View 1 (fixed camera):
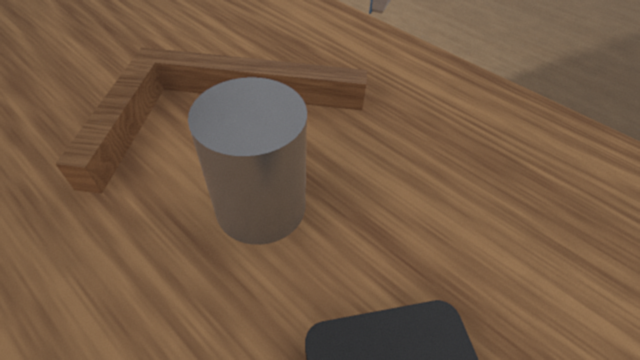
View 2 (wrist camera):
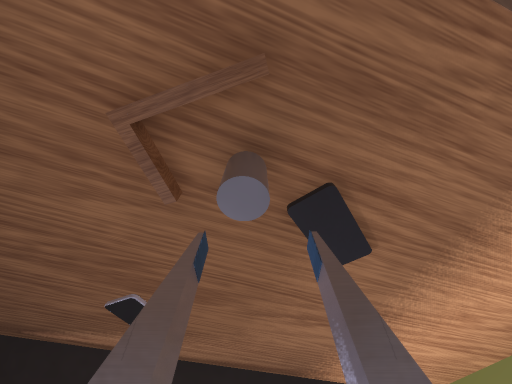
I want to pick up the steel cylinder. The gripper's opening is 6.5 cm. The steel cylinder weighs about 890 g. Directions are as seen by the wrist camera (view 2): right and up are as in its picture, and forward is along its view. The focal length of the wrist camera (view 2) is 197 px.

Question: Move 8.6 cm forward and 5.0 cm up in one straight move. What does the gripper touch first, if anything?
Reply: The steel cylinder

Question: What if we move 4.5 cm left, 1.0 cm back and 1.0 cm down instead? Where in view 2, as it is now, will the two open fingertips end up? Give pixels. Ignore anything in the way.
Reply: (126, 260) and (235, 260)

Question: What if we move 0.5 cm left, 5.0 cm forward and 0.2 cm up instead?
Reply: (215, 223) and (287, 223)

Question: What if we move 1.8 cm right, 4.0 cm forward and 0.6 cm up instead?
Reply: (239, 221) and (316, 221)

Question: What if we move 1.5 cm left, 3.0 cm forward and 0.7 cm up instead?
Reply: (197, 222) and (279, 221)
